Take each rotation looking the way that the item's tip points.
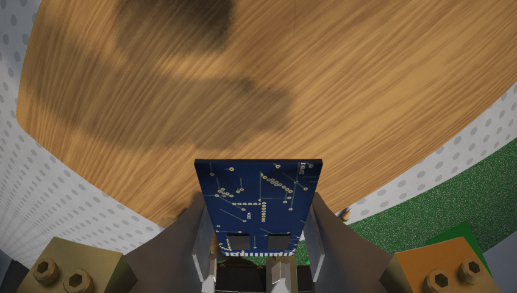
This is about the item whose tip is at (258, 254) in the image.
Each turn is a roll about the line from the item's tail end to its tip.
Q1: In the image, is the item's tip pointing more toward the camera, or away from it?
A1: away
